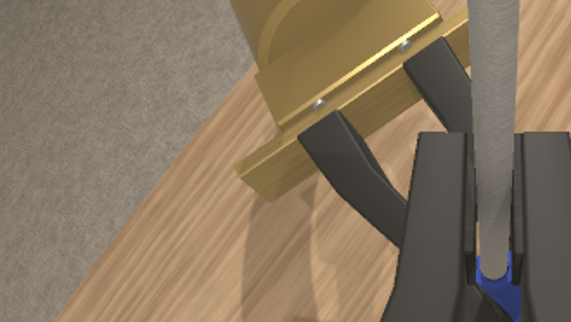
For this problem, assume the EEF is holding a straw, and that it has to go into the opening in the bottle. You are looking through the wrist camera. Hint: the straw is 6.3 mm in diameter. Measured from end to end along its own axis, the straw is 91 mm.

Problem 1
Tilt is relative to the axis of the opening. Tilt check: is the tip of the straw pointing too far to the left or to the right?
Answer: left
